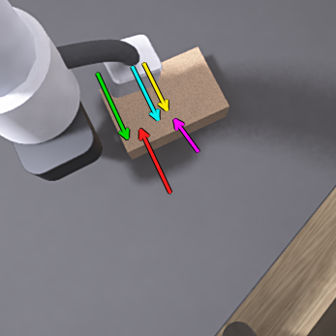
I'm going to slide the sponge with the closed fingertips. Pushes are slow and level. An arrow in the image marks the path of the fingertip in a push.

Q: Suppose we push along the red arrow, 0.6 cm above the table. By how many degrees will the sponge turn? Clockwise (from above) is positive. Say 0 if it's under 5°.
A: 24
